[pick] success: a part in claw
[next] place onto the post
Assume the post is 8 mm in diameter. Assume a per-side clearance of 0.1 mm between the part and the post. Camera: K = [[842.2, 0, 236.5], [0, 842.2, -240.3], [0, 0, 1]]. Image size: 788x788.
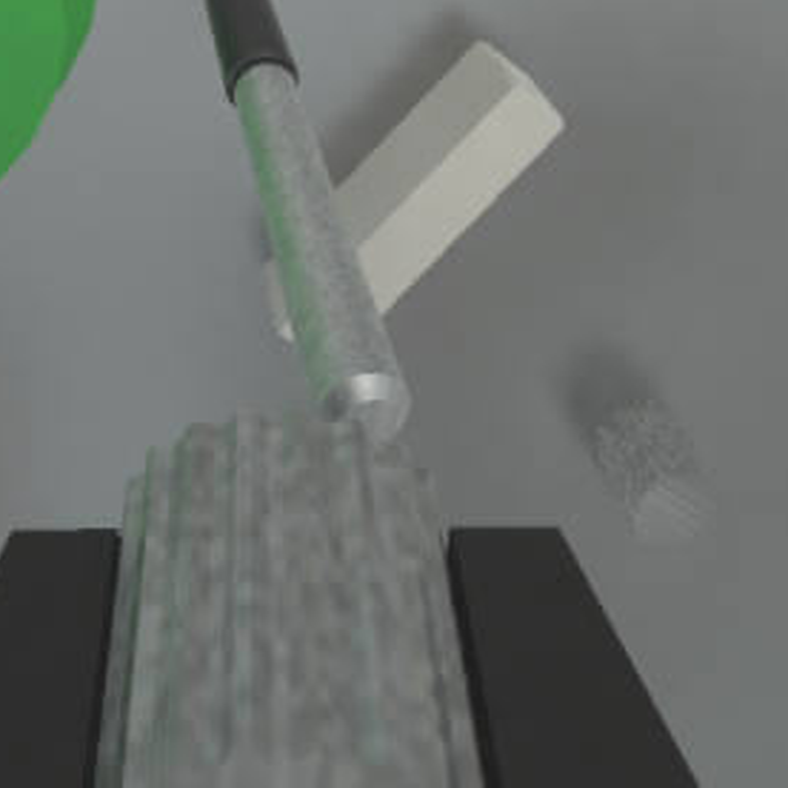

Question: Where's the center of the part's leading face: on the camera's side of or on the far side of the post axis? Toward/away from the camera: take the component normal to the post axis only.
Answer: Camera's side

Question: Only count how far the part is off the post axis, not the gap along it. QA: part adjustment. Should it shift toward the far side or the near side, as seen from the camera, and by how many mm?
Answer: Far side, 3 mm

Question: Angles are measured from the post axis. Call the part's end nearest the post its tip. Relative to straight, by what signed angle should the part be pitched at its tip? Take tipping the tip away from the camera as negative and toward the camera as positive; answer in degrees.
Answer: -3°

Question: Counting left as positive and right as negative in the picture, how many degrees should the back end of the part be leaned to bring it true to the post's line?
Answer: -11°
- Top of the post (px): (367, 427)
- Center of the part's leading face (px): (280, 512)
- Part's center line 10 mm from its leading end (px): (286, 708)
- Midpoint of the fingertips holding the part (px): (283, 567)
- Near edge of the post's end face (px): (361, 402)
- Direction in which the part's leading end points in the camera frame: [0.01, -0.35, 0.94]
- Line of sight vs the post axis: 56 degrees
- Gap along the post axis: 6 mm
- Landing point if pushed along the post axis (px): (264, 429)
